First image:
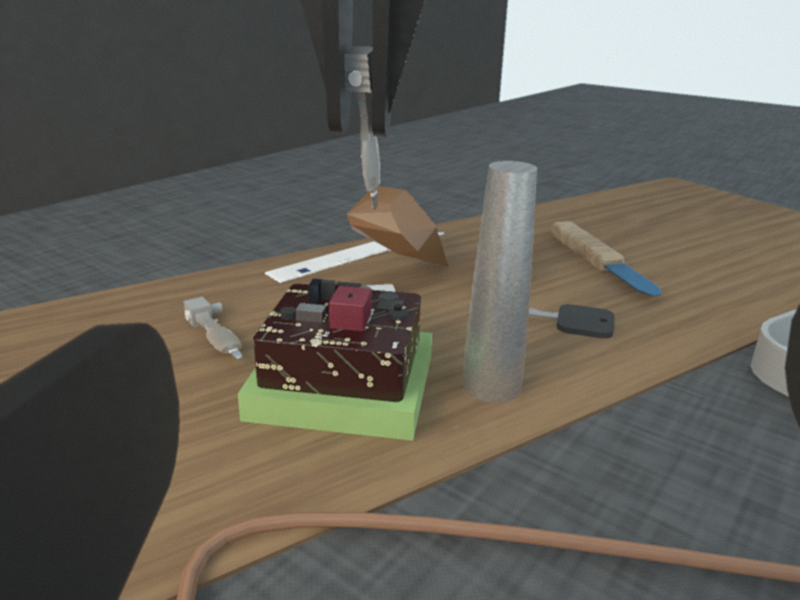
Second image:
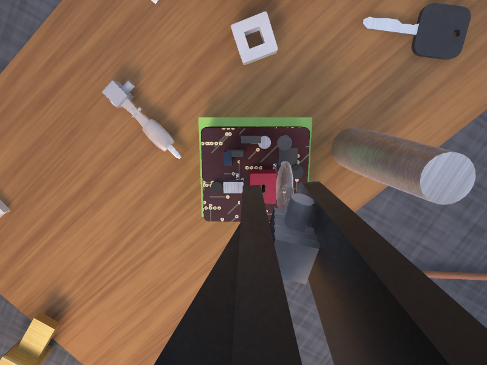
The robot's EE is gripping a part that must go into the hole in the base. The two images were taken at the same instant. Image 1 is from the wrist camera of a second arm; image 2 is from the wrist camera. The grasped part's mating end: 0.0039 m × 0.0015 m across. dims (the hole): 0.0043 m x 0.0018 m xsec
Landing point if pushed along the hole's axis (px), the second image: (276, 154)
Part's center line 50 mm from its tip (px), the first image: (362, 79)
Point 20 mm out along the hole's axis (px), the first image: (350, 246)
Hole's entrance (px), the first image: (350, 295)
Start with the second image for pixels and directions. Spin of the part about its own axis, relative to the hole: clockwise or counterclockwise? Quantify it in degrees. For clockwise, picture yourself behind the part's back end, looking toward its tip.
Hard to tell from this view: somewhere between 28° clockwise and 4° counterclockwise. I'd look again from closer, or from another side.
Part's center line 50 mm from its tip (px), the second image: (288, 235)
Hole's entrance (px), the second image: (263, 188)
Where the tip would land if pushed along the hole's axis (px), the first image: (375, 278)
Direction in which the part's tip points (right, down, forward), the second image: [0.09, -0.39, 0.91]
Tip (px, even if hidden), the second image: (282, 164)
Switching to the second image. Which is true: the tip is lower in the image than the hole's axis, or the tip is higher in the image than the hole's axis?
Higher
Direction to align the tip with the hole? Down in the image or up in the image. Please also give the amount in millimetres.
Down, 17.4 mm
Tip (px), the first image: (375, 208)
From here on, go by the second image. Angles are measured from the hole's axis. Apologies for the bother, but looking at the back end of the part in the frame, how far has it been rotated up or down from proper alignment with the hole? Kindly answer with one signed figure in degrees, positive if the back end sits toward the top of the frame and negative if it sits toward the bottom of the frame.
-10°
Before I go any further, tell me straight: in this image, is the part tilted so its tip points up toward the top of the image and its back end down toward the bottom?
Yes
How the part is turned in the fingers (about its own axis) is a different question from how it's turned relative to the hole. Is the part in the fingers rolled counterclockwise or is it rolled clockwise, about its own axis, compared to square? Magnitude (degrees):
Unclear from this view: probably between 39° clockwise and 8° clockwise. I'd look again from closer, or from another side.
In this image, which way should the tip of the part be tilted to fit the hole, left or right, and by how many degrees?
Left, 4 degrees
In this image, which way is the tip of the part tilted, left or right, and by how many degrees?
Right, 4 degrees
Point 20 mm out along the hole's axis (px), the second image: (264, 199)
